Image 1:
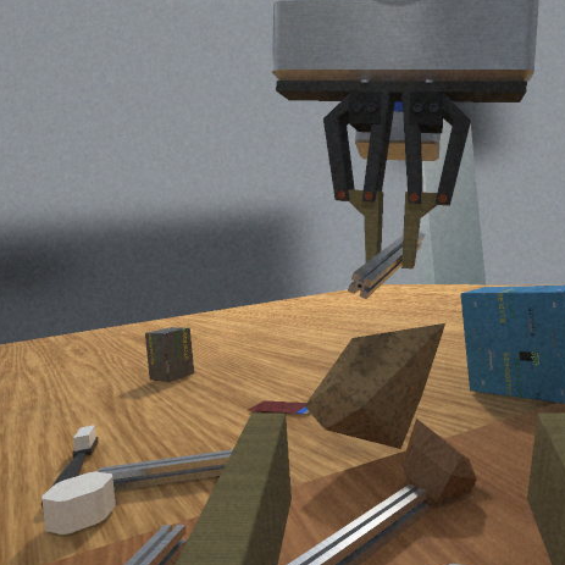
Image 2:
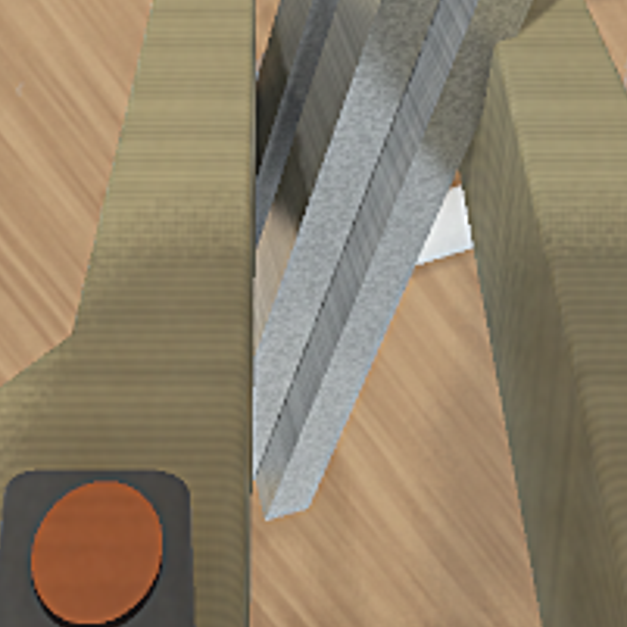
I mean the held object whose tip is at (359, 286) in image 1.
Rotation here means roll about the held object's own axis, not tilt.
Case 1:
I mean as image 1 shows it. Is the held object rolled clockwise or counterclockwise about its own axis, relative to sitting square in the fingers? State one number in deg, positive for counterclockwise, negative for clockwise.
-17
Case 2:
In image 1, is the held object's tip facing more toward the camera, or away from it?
toward
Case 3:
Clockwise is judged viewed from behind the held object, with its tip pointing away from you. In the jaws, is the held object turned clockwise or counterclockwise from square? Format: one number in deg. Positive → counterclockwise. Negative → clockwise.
17
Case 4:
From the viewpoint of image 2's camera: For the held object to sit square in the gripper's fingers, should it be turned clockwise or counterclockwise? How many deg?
17° clockwise
